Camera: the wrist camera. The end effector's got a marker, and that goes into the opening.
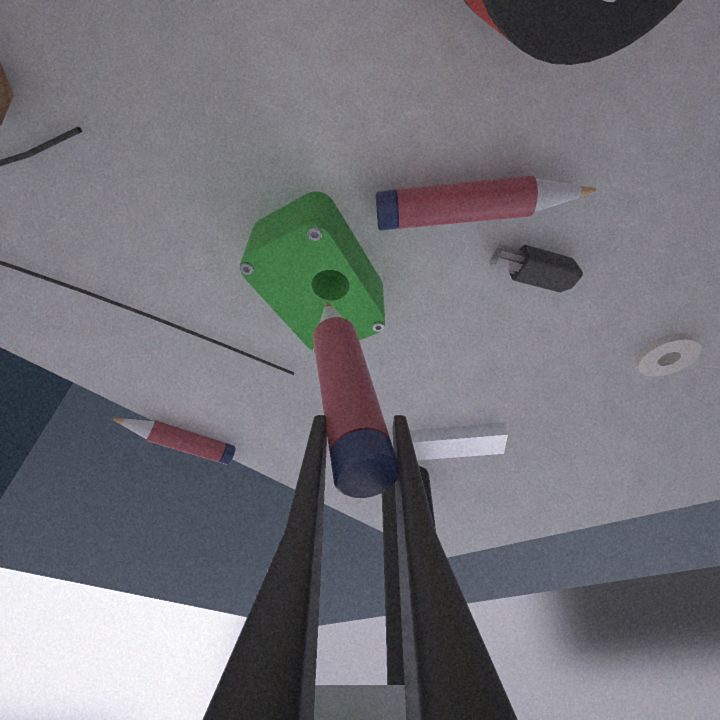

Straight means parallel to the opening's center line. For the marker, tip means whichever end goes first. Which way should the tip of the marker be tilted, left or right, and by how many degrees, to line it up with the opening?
Right, 8 degrees
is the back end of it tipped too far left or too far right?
right
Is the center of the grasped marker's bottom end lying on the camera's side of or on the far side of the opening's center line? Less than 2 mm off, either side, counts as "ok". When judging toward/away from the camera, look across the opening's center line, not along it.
ok
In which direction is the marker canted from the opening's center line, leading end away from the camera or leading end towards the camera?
away
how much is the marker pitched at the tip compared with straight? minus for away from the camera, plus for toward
-13°
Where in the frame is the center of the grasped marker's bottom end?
(327, 303)
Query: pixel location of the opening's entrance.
(330, 285)
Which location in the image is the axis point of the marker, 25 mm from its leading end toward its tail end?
(333, 329)
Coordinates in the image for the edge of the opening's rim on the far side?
(329, 300)
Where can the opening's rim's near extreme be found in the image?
(331, 269)
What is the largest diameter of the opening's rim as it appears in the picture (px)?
38
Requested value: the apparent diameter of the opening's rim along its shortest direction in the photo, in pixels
30
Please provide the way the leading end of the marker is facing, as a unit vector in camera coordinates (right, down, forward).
[-0.17, -0.57, 0.80]
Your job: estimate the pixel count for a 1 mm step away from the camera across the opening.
1.6
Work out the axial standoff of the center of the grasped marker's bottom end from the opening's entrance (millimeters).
14.9
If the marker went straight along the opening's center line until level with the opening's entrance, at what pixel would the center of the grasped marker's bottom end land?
(329, 285)
